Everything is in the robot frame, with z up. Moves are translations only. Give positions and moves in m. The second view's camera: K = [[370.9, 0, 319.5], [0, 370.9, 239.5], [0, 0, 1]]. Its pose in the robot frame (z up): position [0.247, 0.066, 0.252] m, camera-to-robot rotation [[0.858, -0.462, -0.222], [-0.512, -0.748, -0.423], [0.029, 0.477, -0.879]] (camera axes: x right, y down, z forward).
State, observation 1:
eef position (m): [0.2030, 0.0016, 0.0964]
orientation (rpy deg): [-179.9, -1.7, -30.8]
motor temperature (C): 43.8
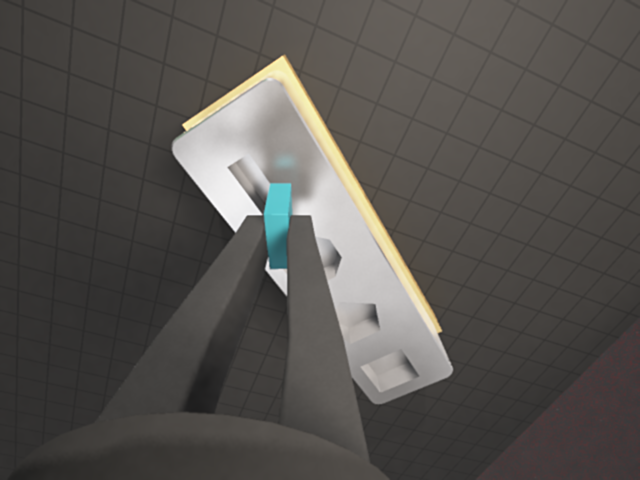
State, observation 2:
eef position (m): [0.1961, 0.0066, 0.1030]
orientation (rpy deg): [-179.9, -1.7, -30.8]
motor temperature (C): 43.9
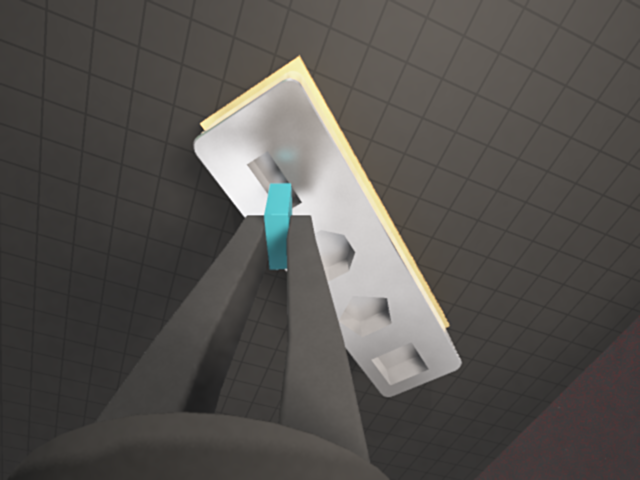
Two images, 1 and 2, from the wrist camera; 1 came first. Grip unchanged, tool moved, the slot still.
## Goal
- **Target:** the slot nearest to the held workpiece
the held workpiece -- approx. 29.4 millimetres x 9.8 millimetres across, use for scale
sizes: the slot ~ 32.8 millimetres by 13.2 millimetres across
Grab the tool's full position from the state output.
[0.1961, 0.0066, 0.1030]
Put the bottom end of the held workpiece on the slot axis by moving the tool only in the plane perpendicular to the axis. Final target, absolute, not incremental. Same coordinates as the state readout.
[0.1958, 0.0149, 0.1030]
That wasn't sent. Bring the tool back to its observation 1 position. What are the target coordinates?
[0.2030, 0.0016, 0.0964]
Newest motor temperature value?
43.9 C
